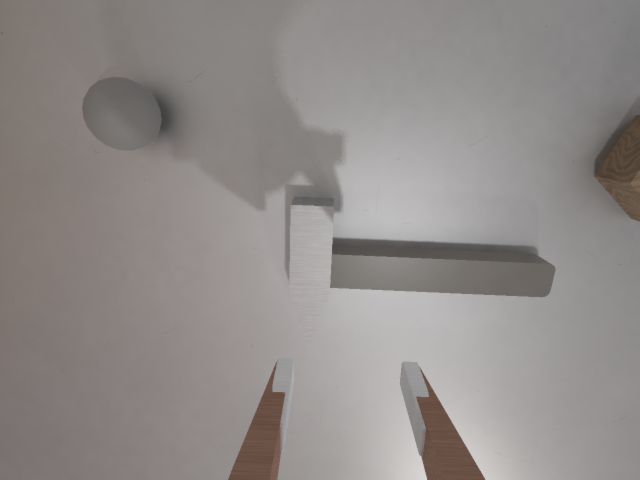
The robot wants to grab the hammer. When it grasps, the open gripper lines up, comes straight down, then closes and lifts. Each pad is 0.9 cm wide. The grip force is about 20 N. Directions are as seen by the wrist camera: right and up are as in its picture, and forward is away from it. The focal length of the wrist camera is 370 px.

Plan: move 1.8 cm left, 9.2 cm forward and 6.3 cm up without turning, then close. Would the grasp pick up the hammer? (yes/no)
no

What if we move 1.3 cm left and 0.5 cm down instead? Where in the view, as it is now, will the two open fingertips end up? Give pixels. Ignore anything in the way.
(262, 381) and (369, 385)

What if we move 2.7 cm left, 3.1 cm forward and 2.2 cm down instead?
(243, 392) and (332, 395)

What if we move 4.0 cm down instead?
(293, 467) and (400, 471)

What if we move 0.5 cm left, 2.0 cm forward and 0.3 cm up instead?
(286, 347) and (380, 350)

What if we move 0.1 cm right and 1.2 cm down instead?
(295, 399) and (401, 402)

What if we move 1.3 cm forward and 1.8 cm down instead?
(296, 398) and (394, 401)

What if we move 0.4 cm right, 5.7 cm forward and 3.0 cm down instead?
(307, 387) and (385, 389)
